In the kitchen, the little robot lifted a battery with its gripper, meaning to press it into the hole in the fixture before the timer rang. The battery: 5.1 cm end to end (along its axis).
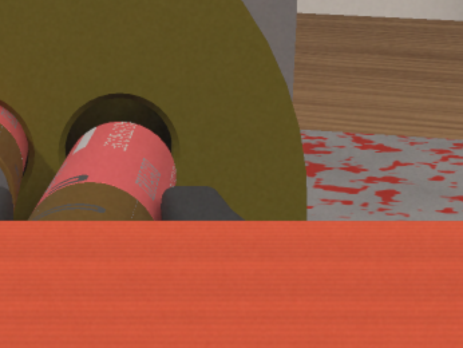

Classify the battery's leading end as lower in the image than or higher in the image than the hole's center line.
Lower
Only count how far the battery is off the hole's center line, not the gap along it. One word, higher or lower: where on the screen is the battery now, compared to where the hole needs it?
lower
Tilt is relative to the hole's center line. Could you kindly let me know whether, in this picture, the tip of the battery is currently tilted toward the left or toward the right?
The tip is tilted toward the right.
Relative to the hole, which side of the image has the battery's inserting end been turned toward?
Right
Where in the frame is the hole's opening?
(119, 153)
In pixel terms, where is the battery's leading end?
(120, 176)
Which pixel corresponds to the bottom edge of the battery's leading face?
(120, 229)
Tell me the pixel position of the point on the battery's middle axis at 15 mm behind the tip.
(109, 205)
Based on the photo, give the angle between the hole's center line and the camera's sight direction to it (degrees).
12.1
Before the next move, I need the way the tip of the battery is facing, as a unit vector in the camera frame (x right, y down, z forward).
[0.12, -0.28, 0.95]
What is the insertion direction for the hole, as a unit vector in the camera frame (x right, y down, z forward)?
[0.00, -0.28, 0.96]
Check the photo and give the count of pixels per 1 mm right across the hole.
7.3
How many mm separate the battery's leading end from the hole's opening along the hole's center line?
Can't tell exactly from nearly end-on: roughly 5 to 22 mm. A side view would help.
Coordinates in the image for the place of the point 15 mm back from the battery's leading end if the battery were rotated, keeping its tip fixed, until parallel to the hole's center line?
(124, 205)
